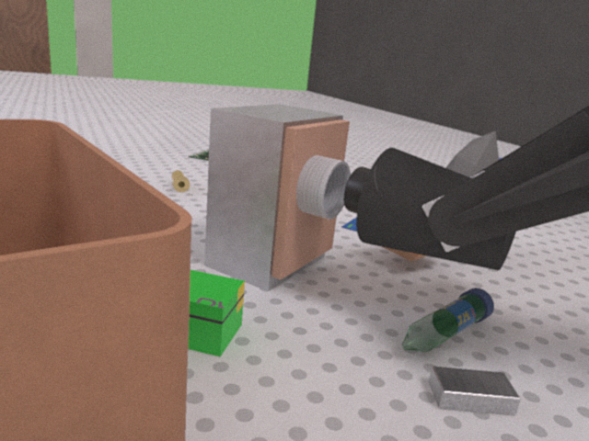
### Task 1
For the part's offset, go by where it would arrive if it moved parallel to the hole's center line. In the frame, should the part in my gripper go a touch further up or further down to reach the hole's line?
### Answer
down
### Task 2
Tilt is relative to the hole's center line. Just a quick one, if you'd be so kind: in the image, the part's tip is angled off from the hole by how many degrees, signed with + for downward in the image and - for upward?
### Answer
-2°
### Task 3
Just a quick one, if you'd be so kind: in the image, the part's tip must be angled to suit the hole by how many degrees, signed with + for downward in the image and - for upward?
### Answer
+2°
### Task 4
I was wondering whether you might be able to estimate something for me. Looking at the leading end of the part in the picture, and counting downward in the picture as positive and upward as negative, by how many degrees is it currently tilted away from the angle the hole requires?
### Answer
-2°
